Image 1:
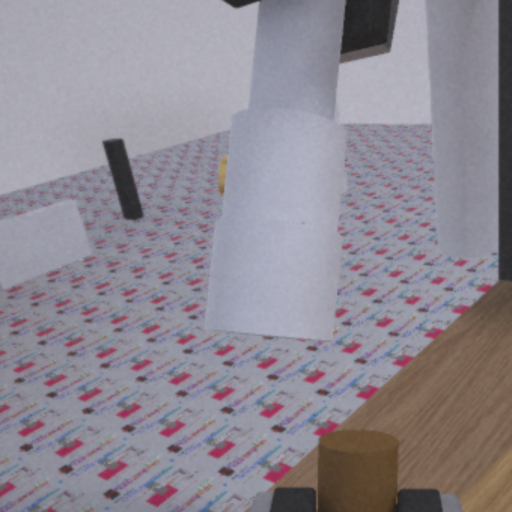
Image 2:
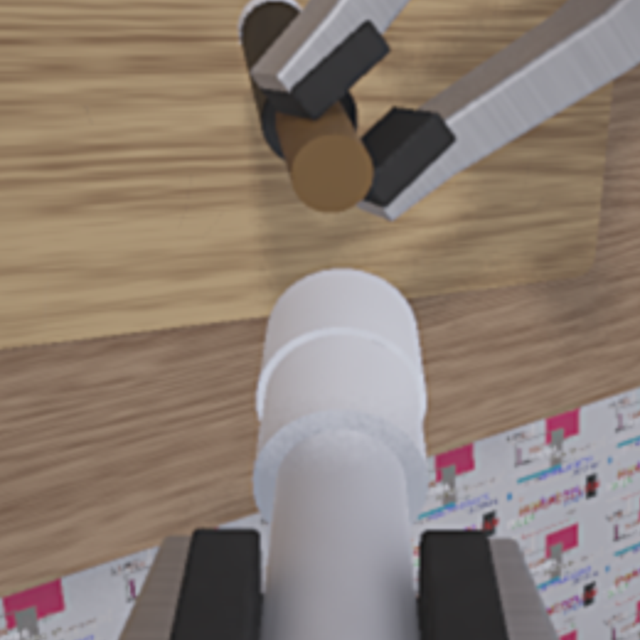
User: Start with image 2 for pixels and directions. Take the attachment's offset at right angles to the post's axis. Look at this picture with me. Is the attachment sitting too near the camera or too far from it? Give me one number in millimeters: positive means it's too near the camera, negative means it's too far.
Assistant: -22.3 mm
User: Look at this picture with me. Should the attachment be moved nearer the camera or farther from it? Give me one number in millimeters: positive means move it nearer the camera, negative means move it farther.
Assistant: +22.3 mm
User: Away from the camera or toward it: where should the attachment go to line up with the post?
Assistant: Toward it
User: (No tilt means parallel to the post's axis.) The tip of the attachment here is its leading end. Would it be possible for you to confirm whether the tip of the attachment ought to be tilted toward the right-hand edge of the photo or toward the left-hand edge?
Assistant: It ought to be tilted toward the left-hand edge.
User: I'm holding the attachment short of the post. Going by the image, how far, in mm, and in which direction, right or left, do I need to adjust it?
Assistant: 7.6 mm, right
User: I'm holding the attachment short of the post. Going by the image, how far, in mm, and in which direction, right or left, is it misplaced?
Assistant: 7.6 mm, left
